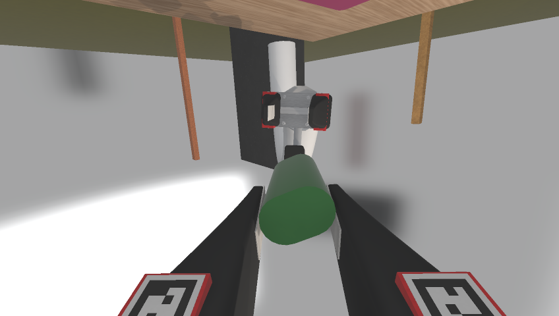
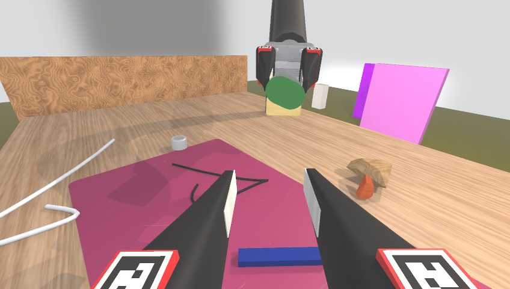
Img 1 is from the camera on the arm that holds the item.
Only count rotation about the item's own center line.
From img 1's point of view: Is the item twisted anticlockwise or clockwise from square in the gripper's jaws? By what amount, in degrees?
anticlockwise, 21 degrees

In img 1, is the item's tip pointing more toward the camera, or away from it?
away

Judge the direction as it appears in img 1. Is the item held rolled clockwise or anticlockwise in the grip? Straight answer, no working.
anticlockwise

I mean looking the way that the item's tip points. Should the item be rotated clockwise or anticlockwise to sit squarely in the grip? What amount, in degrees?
clockwise, 21 degrees

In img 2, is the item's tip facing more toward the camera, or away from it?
toward
